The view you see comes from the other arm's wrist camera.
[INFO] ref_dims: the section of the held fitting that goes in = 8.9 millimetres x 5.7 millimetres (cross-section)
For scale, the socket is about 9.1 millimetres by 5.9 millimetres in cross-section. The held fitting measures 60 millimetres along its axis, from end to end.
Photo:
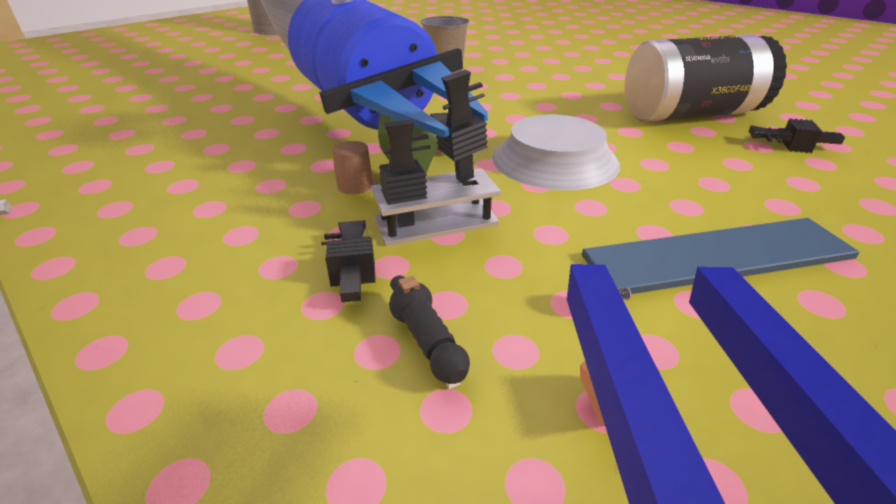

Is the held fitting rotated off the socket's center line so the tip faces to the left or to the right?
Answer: right
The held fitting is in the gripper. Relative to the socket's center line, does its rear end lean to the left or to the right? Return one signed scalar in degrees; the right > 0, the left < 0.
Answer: -5
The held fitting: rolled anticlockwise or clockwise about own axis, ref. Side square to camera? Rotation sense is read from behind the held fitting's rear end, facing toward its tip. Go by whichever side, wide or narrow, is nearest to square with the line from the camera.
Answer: anticlockwise
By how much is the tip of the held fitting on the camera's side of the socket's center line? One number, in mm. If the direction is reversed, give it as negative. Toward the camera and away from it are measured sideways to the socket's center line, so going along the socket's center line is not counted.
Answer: -3.6
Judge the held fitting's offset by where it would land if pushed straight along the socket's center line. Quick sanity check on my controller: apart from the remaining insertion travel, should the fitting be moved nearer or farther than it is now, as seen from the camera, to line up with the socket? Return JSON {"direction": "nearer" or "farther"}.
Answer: {"direction": "nearer"}
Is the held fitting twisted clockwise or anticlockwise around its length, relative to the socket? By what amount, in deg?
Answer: Can't tell exactly from this view: somewhere between 7° anticlockwise and 37° anticlockwise. A closer look or another angle would help.
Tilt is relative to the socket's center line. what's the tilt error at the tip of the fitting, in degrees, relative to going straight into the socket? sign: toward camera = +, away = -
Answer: -5°
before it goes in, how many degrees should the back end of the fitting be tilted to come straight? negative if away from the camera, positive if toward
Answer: -5°
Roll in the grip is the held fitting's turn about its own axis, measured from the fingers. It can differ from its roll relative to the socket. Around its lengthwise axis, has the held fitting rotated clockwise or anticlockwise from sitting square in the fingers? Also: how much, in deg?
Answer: Hard to tell from this view: somewhere between 11° clockwise and 19° anticlockwise. A closer look or another angle would help.
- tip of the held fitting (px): [465, 178]
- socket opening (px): [470, 183]
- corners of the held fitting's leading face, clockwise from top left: [456, 178], [468, 173], [473, 177], [461, 182]
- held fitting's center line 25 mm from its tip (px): [461, 139]
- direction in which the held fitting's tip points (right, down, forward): [0.10, 0.75, 0.66]
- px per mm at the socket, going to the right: 1.8
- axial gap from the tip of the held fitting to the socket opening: 1.2 mm
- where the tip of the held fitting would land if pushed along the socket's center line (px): [465, 180]
